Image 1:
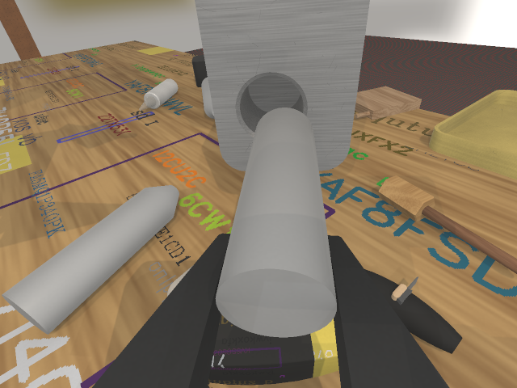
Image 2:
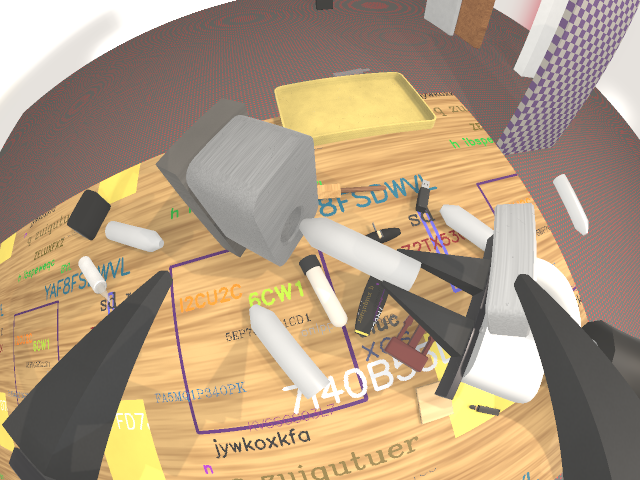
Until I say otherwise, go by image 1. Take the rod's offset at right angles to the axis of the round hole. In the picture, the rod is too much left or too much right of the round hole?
Too much right
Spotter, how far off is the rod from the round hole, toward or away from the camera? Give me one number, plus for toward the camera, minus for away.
-3.3 mm
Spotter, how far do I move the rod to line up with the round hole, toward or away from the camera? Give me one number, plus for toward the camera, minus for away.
+3.3 mm
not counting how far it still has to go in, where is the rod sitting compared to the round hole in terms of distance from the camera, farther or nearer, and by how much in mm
farther, 3.3 mm
